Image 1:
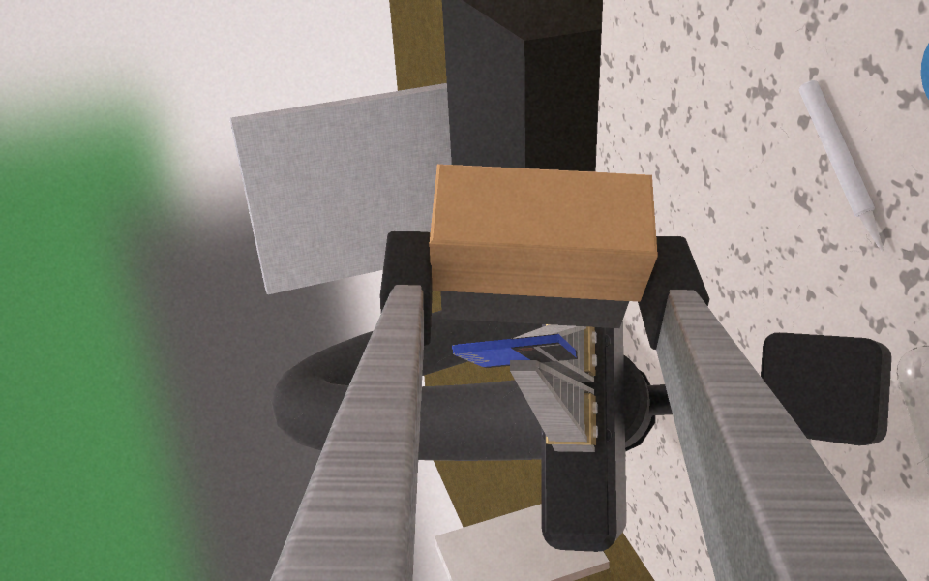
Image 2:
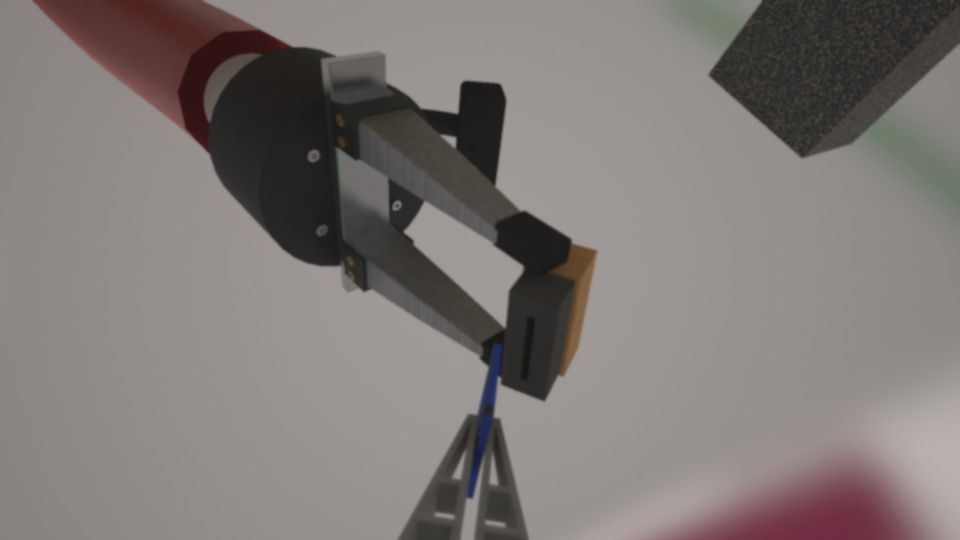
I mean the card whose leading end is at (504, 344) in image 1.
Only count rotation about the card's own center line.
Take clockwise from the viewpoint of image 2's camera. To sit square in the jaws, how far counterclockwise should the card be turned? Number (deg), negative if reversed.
+5
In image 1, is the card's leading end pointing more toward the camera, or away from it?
toward
